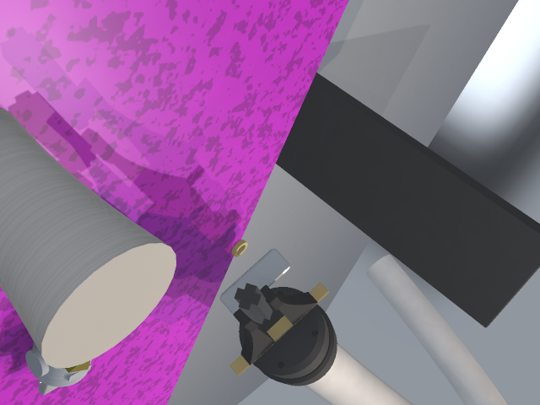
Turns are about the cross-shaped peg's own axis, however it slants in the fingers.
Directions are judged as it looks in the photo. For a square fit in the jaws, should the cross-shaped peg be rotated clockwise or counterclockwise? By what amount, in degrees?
clockwise, 31°
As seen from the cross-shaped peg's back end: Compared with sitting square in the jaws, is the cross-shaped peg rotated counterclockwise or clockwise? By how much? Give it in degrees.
clockwise, 31°
